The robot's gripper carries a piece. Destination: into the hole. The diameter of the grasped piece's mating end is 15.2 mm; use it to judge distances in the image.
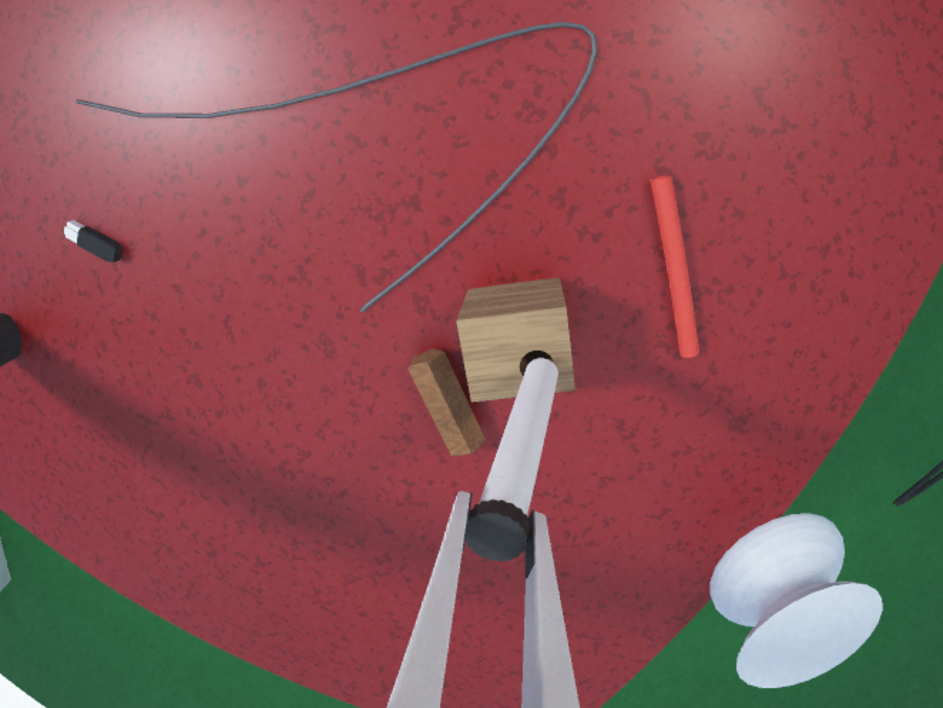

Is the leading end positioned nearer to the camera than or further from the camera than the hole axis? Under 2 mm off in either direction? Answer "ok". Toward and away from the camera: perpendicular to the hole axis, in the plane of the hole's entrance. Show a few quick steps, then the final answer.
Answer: Leading end at (542, 372), hole at (537, 366)
Gap along the axis ≈ 6.4 mm
Pushed straight in, it lands at (541, 367)
Its miss has a component of 0.7 px further from the camera
Scale that way ≈ 1.92 px/mm
Offset = 0.7 / 1.92 = 0.4 mm
So: ok
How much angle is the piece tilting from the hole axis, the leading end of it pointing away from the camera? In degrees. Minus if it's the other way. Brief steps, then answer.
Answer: If it were straight, the piece would be seen about 24° from end-on
It's seen about 25° from end-on
Its back end leans 25 - 24 = 1° further from the camera, so its leading end points nearer to the camera
So: -1
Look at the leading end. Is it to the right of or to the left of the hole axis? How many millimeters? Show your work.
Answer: Leading end at (542, 372), hole at (537, 366)
Gap along the axis ≈ 6.4 mm
Pushed straight in, it lands at (541, 367)
Its miss has a component of 4.8 px to the right
Scale that way ≈ 2.09 px/mm
Offset = 4.8 / 2.09 = 2.3 mm
So: Right, 2.3 mm
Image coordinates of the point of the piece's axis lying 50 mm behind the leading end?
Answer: (527, 425)
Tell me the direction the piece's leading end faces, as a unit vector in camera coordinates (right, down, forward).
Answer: [0.17, -0.35, 0.92]
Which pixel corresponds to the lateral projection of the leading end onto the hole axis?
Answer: (537, 371)
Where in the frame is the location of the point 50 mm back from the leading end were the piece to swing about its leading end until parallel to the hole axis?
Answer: (545, 424)
